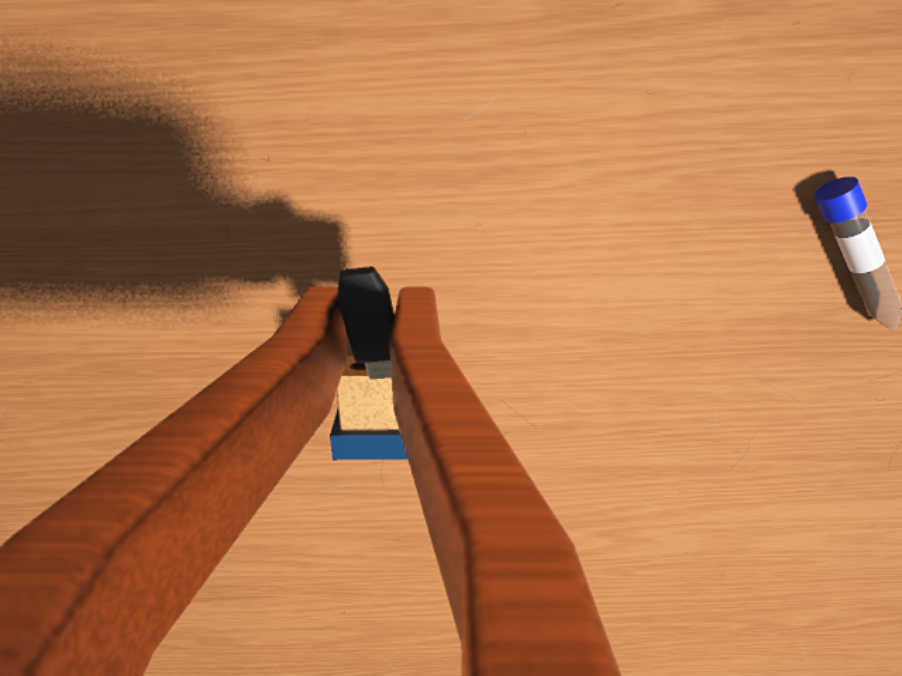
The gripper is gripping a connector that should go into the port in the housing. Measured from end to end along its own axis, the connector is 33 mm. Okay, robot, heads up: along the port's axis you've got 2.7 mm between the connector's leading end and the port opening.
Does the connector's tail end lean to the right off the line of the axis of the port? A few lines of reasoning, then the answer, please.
Tip at (384, 376)
30 mm back along its center line: (359, 280)
If it were straight, that would be at (377, 270)
The difference has a component of 18.8 px to the left
At about 4.2 px/mm, that's 18.8 / 4.2 = 4.5 mm
Its tail end leans asin(4.5 / 30) = 9° that way, so its tip points to the right
=> no
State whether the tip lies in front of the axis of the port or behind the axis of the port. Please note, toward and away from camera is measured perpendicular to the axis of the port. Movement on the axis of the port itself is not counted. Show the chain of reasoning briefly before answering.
Tip at (384, 376), port at (367, 366)
Gap along the axis ≈ 2.7 mm
Pushed straight in, it lands at (384, 384)
Its miss has a component of 20.0 px toward the viewer
Scale that way ≈ 1.8 px/mm
Offset = 20.0 / 1.8 = 11.1 mm
=> in front
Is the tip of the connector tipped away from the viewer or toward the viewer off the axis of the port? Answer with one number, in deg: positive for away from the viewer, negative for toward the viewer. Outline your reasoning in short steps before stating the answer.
If it were straight, the connector would be seen about 60° from end-on
It's seen about 51° from end-on
Its tail end leans 60 - 51 = 9° toward the viewer, so its tip points away from the viewer
=> 9
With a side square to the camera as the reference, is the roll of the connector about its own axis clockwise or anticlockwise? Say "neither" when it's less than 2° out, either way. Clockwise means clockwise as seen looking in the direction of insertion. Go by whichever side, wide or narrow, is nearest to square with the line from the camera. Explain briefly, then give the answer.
Across its tip, its midline runs from (369, 377) to (399, 374)
Square to the camera, that would run from (369, 380) to (398, 372)
So it's rolled about 14° clockwise
=> clockwise
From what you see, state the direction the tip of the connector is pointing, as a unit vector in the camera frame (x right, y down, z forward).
[0.12, 0.79, 0.60]
